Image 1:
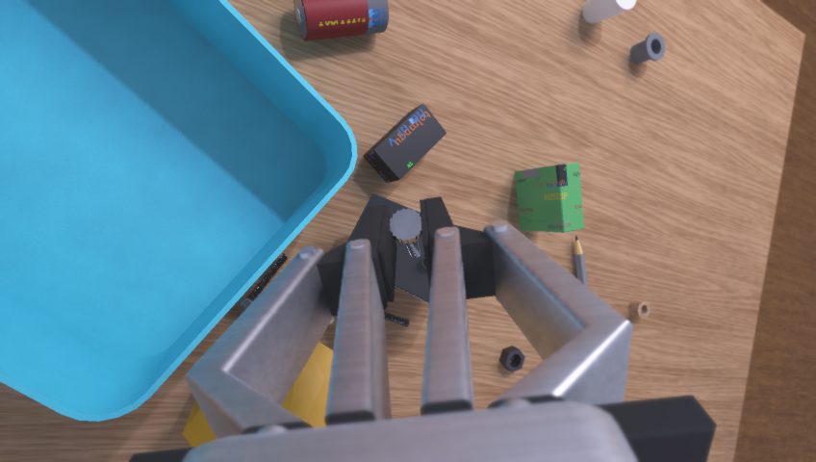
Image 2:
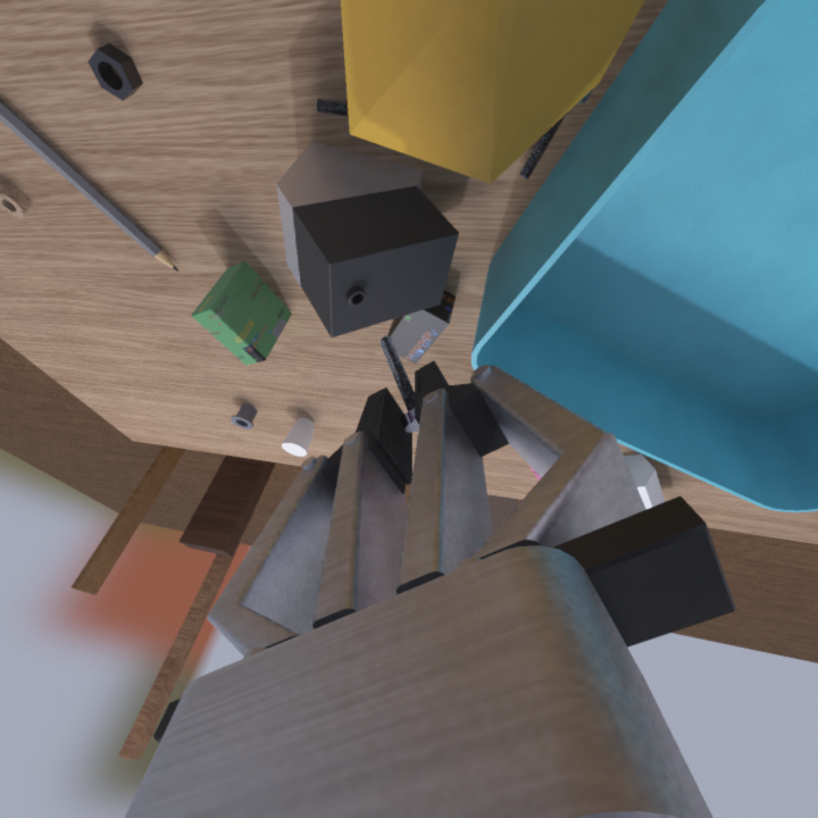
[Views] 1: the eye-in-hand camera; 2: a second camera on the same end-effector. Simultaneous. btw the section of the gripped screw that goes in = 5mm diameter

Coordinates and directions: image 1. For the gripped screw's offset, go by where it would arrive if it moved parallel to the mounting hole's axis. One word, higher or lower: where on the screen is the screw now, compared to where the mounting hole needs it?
lower
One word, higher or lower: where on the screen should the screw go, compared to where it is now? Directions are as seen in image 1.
higher
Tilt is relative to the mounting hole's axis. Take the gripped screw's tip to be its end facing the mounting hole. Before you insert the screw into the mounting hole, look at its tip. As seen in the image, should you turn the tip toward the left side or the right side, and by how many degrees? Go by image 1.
The right side, 10 degrees
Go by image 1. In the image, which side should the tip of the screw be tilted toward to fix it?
Right
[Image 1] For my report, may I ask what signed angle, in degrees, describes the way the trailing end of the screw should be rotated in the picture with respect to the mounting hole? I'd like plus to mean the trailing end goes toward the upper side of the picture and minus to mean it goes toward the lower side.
-2°
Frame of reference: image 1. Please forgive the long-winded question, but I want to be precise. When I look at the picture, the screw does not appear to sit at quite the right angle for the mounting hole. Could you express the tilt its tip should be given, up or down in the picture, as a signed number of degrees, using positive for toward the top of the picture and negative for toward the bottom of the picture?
+2°
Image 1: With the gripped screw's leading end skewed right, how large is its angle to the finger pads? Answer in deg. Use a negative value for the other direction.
0
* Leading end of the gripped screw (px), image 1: (415, 252)
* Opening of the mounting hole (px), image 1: (428, 261)
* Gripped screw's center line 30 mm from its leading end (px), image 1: (408, 230)
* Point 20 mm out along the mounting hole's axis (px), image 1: (418, 252)
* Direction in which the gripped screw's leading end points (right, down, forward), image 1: [0.11, 0.33, 0.94]
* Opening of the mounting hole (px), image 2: (357, 299)
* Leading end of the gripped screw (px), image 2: (385, 339)
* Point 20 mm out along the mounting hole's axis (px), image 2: (380, 333)
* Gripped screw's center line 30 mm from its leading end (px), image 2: (413, 408)
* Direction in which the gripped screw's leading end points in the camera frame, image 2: [-0.36, -0.86, 0.37]
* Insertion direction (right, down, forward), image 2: [-0.49, -0.77, 0.41]
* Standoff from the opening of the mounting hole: 24.4 mm
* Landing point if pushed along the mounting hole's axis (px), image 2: (356, 296)
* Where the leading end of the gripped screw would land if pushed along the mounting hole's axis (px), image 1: (428, 264)
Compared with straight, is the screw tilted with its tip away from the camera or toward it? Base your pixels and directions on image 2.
It's tilted with its tip toward the camera.
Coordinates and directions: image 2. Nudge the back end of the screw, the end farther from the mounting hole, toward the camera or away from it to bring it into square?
Toward the camera
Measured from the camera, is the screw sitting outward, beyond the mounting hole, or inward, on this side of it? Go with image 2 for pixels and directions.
Inward
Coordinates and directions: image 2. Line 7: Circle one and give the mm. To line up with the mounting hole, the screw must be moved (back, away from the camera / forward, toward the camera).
Back, away from the camera, 1.5 mm
